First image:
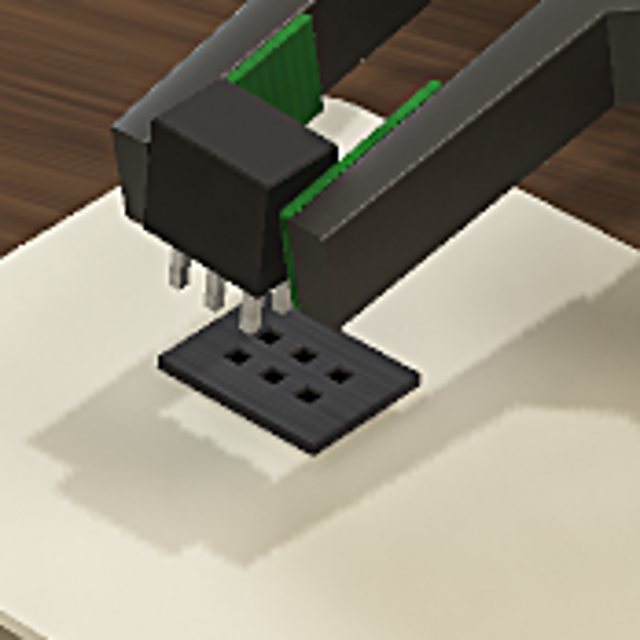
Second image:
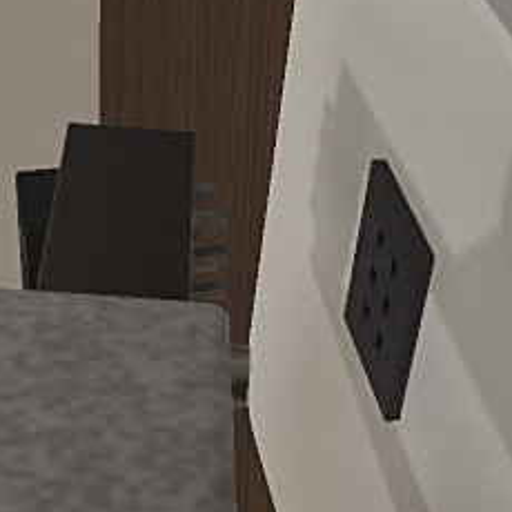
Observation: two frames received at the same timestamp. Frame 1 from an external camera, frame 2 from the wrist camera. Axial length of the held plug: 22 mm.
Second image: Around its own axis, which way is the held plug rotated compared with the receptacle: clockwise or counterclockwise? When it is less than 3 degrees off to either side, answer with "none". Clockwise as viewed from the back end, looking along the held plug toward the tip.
none
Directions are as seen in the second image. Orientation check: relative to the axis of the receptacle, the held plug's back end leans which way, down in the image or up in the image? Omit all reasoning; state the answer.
down
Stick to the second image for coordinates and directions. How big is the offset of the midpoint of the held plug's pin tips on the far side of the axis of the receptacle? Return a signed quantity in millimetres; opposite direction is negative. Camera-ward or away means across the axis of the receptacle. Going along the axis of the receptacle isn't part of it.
8.7
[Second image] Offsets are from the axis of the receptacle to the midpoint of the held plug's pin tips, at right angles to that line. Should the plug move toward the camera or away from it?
toward
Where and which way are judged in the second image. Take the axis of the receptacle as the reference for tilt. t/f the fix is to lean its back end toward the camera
true
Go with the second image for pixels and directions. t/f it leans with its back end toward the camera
false
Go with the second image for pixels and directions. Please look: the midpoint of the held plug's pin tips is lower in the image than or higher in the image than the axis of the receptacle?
higher
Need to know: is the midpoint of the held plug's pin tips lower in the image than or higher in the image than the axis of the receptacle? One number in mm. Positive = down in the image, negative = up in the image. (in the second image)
-6.3
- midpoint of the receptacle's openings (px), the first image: [288, 364]
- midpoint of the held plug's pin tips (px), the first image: [230, 296]
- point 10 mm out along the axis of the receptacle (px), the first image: [291, 291]
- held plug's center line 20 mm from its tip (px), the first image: [243, 148]
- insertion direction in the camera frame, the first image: [0.02, 0.83, 0.56]
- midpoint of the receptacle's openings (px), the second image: [378, 289]
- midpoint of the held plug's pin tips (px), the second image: [221, 241]
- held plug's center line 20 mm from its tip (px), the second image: [43, 258]
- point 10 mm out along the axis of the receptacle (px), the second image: [289, 294]
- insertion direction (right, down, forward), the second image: [0.97, -0.03, 0.24]
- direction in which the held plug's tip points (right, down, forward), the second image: [0.98, -0.08, 0.20]
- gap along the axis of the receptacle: 15.4 mm
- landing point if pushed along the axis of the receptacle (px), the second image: [351, 235]
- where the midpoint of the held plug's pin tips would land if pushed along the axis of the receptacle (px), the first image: [226, 410]
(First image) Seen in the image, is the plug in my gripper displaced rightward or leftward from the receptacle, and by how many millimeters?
Leftward, 6.5 mm
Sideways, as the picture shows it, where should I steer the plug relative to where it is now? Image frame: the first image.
Further right
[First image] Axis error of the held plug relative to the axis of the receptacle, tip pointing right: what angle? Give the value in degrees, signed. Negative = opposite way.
-3
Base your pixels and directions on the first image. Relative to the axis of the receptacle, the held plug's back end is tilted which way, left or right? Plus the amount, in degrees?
right, 3 degrees
